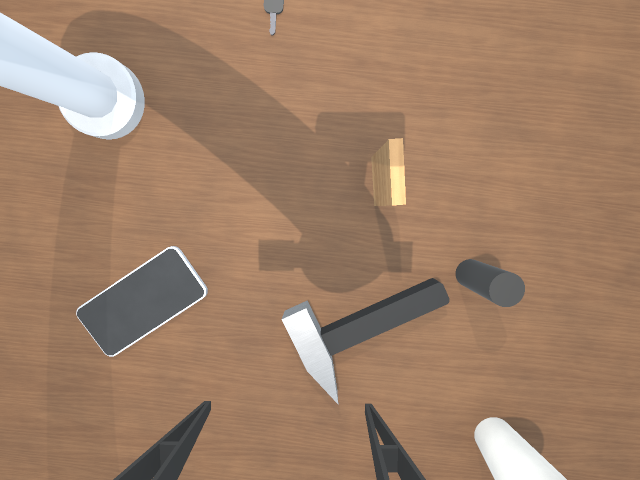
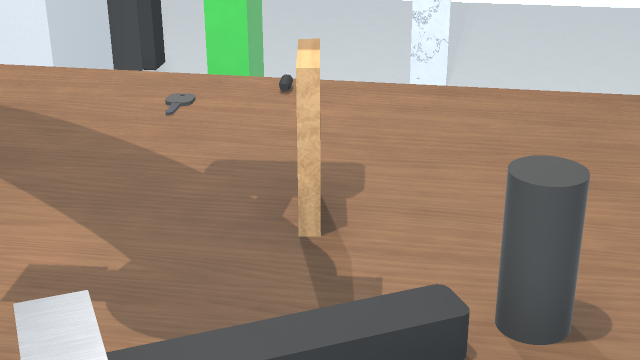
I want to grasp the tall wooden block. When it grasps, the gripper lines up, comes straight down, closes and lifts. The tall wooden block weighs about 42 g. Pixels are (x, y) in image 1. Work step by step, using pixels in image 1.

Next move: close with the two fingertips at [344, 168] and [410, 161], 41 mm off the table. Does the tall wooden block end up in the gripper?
Way in: clear.
The fingers overlap it by 57 mm from their tips.
Width at the pads: 15 mm
Once gripped, the pads press on it head-on.
Weight: about 42 g
Center of mass: [386, 177], 15 mm horizontally from the middle of where it's gripped
The pads can hold that.
Answer: Yes
